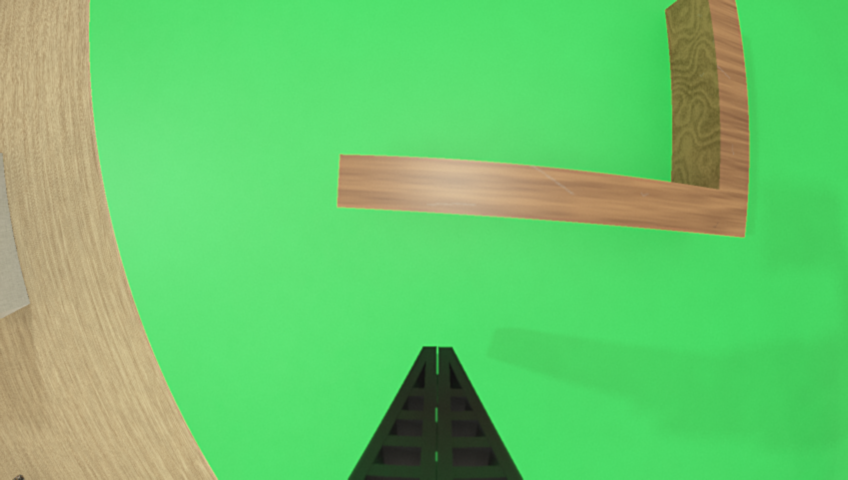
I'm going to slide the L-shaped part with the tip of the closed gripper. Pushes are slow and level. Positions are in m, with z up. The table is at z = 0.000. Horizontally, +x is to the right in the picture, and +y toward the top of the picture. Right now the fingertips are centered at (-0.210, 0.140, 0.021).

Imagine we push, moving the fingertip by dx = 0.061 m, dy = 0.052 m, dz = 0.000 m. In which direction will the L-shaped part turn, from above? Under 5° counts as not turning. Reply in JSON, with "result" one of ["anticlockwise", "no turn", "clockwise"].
{"result": "no turn"}

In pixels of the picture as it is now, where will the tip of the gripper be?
(636, 192)
